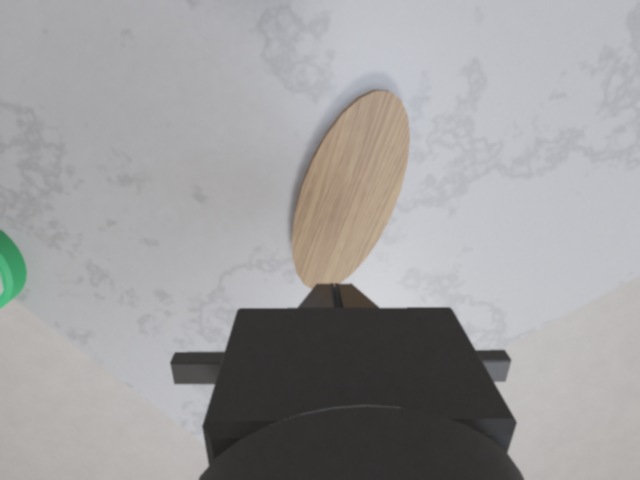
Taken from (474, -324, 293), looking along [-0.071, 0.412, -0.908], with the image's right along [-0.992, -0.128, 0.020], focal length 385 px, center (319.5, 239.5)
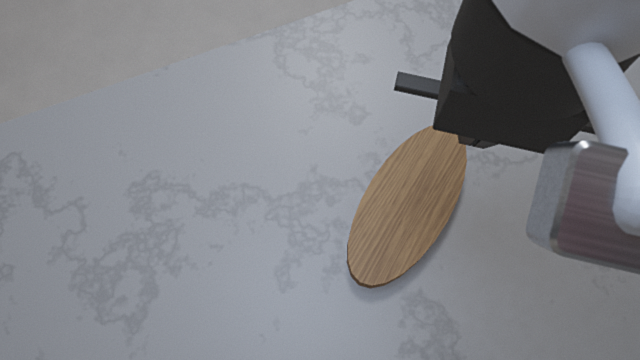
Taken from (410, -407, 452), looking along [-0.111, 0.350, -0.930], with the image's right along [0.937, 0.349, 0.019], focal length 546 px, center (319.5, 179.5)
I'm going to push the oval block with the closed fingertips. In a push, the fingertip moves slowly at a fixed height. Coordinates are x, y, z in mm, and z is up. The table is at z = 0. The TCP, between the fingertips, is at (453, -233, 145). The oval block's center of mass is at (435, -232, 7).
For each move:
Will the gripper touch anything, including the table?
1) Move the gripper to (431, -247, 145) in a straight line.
No
